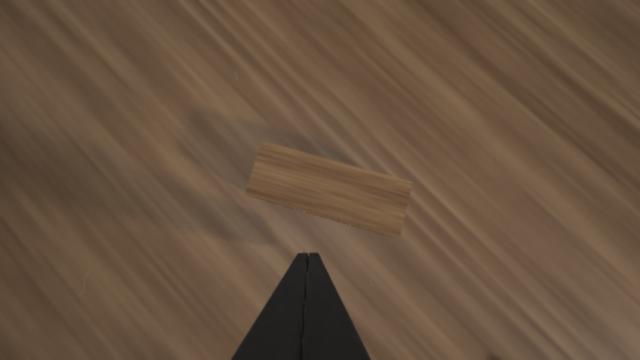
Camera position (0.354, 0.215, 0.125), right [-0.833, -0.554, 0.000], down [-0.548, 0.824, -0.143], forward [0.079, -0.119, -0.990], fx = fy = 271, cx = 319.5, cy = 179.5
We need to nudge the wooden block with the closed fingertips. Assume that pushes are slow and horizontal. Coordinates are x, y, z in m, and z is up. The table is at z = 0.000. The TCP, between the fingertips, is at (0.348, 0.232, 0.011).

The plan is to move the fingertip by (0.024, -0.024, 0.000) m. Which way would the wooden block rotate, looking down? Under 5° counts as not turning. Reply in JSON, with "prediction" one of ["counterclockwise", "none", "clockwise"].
{"prediction": "clockwise"}

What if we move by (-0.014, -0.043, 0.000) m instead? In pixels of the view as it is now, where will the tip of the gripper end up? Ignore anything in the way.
(392, 191)
